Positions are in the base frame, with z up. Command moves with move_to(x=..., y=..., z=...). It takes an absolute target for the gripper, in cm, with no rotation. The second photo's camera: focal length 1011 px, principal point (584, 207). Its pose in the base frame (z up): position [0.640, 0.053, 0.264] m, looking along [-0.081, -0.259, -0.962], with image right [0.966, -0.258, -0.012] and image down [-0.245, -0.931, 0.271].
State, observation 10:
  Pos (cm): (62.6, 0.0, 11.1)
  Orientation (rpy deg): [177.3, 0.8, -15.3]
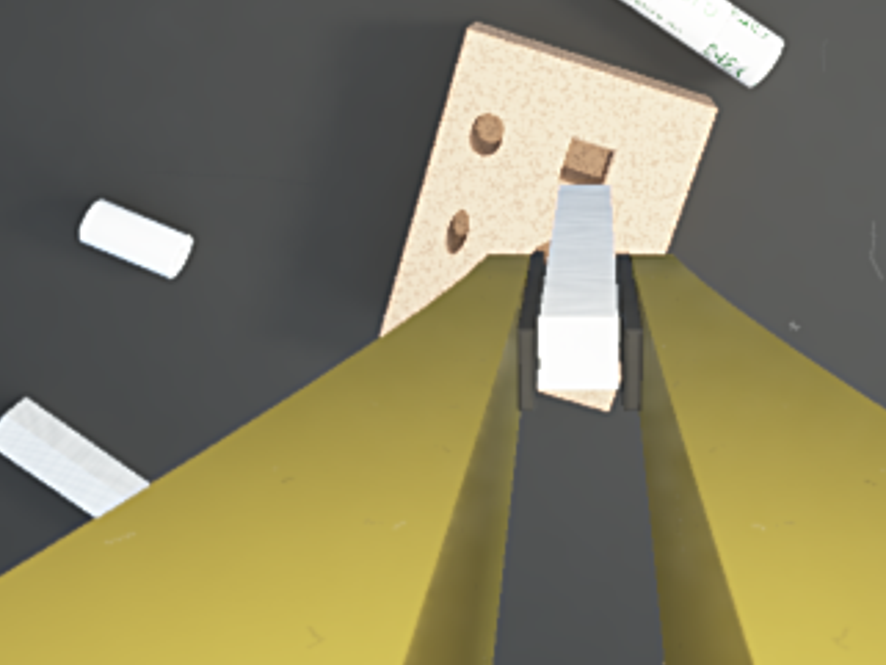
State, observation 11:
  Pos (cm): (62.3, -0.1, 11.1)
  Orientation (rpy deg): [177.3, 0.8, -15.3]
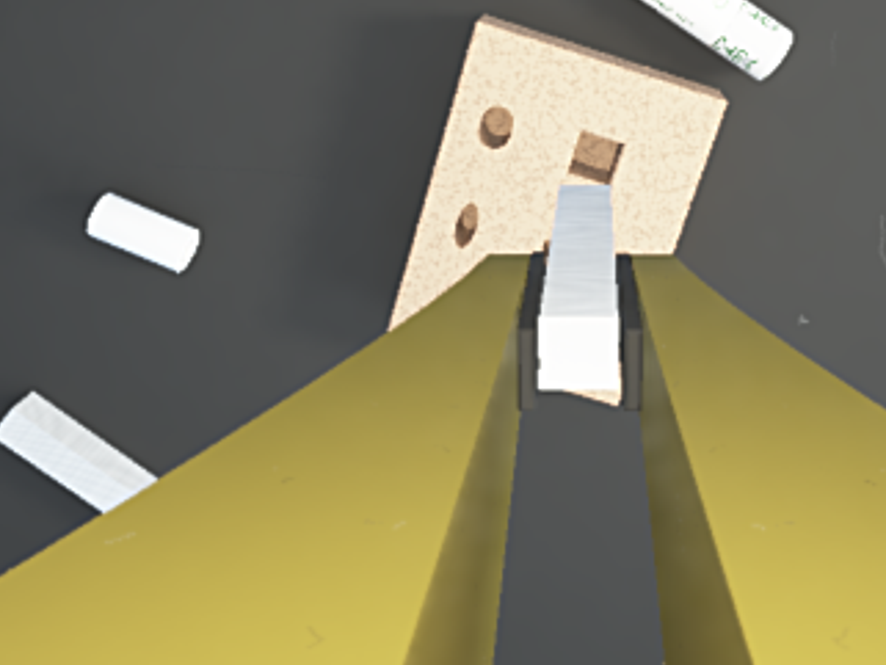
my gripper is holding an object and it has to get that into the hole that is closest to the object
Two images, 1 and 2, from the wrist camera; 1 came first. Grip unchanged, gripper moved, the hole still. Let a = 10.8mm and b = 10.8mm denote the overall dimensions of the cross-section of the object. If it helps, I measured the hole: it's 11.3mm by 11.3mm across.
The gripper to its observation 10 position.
move_to(x=62.6, y=0.0, z=11.1)
